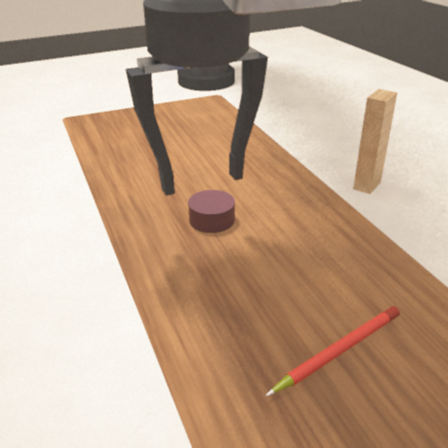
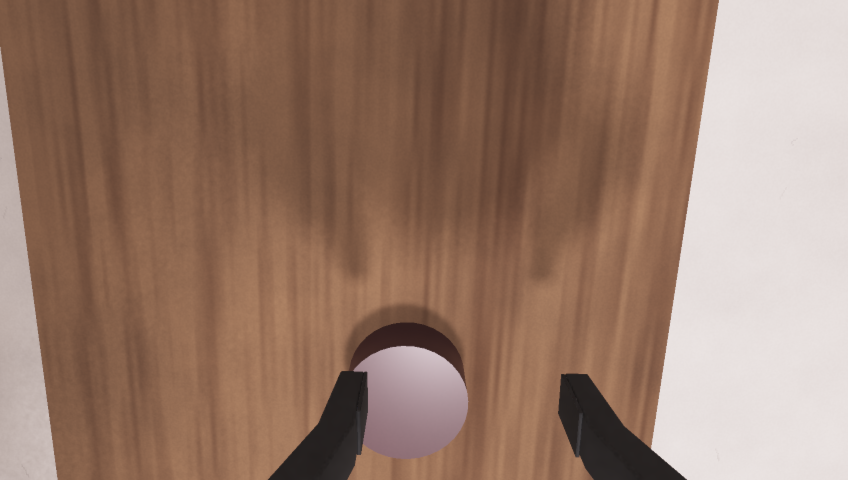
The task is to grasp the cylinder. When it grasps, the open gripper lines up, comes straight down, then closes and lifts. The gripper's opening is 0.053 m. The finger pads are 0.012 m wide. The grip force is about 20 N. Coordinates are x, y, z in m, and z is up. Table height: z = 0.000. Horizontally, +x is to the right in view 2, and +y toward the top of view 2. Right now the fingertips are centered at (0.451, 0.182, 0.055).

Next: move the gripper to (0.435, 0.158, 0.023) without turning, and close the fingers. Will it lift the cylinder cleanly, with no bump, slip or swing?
No

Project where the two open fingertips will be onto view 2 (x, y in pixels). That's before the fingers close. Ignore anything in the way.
(327, 408) and (485, 409)

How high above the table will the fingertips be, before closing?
0.023 m

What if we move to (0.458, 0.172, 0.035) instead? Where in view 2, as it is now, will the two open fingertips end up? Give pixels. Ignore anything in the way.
(395, 387) and (565, 389)

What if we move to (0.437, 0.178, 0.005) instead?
(338, 331) and (487, 333)

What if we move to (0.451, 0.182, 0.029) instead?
(374, 352) and (542, 354)
